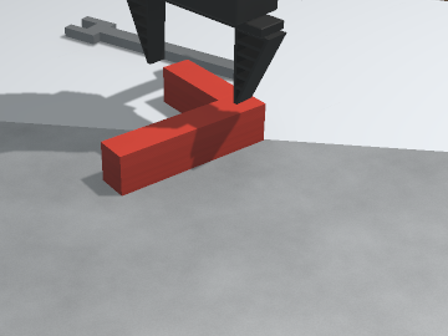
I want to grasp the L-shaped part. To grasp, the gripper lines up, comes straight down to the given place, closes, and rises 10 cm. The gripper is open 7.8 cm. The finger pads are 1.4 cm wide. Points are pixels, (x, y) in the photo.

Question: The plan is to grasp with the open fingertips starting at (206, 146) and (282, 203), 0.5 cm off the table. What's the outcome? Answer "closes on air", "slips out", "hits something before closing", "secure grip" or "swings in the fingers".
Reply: hits something before closing
